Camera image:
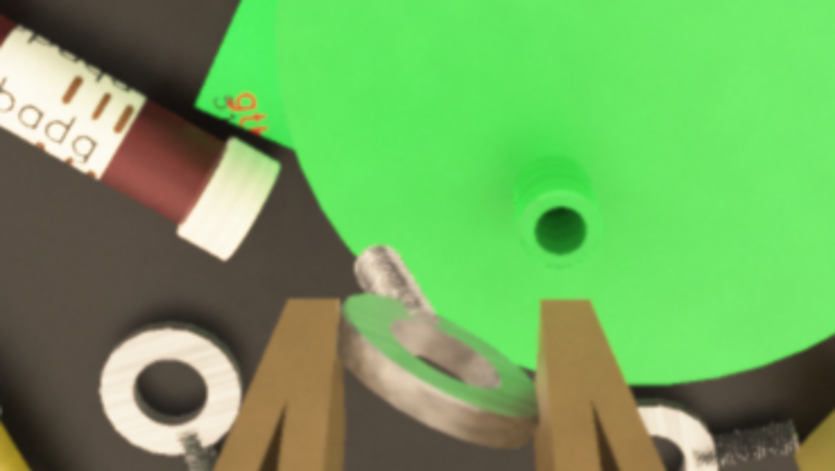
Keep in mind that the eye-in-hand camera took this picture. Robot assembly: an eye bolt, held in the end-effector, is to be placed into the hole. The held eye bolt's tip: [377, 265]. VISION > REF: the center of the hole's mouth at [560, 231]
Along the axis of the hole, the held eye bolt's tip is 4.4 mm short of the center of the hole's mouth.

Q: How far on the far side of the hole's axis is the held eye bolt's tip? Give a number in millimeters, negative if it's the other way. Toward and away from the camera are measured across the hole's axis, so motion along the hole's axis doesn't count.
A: 0.7
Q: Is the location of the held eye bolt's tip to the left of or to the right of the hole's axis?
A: Left
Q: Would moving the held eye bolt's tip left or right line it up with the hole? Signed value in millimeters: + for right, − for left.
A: 19.3
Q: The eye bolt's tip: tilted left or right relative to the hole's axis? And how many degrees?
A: Left, 15.9°
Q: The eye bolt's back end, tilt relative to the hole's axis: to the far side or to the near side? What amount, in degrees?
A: Far side, 2.2°
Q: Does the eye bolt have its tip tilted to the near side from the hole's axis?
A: Yes
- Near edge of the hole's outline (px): [559, 206]
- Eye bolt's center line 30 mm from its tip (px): [463, 410]
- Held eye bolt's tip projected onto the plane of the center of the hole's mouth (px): [379, 248]
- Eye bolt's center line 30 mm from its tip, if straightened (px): [365, 411]
